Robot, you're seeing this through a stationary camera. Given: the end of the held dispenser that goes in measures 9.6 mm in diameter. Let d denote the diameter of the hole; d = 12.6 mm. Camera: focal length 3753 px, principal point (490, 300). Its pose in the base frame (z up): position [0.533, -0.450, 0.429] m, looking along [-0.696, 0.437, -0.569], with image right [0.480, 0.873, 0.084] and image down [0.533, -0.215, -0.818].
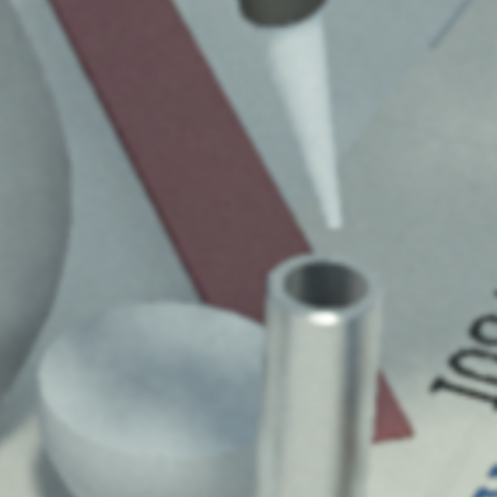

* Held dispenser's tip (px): (334, 224)
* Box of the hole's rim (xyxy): [282, 261, 368, 310]
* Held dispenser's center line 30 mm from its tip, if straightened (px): (347, 42)

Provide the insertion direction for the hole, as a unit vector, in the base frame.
[0.00, 0.00, -1.00]
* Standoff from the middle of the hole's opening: 16 mm
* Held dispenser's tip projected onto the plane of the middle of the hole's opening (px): (327, 316)

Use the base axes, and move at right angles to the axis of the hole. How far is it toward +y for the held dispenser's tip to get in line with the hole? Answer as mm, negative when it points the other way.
3
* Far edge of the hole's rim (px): (327, 261)

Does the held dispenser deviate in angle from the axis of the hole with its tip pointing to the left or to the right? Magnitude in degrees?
Right, 14 degrees

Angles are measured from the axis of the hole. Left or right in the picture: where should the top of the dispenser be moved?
Right

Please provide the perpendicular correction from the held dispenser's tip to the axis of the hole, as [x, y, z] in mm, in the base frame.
[-7.0, 3.3, 0.0]

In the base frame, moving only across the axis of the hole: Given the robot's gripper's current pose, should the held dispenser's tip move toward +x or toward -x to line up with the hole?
-x

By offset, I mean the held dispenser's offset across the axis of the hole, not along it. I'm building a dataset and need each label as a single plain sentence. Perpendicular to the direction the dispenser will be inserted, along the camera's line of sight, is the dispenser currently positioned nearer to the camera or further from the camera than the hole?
It is positioned nearer to the camera.

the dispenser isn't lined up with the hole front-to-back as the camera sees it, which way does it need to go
back, away from the camera
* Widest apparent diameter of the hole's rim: 86 px
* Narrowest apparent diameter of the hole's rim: 49 px
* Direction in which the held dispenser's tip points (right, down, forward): [0.16, 0.82, 0.55]

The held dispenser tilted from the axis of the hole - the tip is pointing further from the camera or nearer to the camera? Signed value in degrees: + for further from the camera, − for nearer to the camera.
-1
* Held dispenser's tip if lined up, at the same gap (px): (332, 194)
